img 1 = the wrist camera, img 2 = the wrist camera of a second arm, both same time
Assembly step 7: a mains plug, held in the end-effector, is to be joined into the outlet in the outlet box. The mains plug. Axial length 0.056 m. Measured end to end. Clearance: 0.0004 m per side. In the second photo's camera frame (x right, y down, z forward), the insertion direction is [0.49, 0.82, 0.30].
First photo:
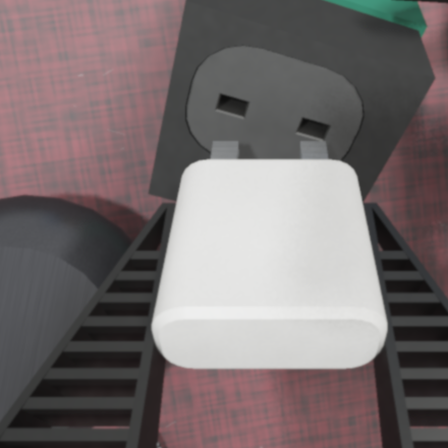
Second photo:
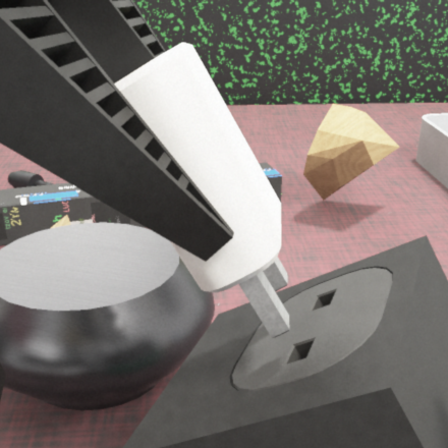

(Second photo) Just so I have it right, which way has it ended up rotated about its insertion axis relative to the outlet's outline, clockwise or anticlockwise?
Anticlockwise
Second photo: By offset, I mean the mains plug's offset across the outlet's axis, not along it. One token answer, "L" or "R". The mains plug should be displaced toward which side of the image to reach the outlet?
R
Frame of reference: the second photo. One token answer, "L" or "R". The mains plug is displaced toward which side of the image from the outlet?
L
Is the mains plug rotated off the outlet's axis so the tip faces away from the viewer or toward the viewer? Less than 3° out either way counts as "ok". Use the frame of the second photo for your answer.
away
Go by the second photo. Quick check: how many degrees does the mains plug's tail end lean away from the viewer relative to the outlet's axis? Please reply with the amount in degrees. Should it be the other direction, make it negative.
-4
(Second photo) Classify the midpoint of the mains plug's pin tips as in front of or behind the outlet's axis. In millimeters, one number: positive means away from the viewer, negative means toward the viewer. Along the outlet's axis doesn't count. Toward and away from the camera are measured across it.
1.2
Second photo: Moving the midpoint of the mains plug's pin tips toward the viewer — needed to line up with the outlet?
yes
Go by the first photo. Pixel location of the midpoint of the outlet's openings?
(273, 118)
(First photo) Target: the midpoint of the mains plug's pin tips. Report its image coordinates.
(269, 146)
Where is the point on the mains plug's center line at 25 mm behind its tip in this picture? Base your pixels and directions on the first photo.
(269, 215)
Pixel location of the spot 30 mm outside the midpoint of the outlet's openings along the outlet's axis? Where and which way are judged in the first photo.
(263, 196)
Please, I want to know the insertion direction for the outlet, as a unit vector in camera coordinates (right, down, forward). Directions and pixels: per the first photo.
[0.07, -0.63, 0.77]
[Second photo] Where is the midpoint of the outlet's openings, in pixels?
(311, 323)
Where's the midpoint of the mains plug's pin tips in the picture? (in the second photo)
(281, 304)
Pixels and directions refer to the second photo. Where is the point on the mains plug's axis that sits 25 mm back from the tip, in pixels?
(223, 208)
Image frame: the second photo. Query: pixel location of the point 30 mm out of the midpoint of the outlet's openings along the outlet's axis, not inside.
(245, 206)
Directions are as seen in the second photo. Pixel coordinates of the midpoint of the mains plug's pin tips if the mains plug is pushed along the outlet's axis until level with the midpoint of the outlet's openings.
(296, 330)
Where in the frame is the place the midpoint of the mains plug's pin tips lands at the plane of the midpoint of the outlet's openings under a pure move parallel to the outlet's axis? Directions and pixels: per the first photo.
(271, 130)
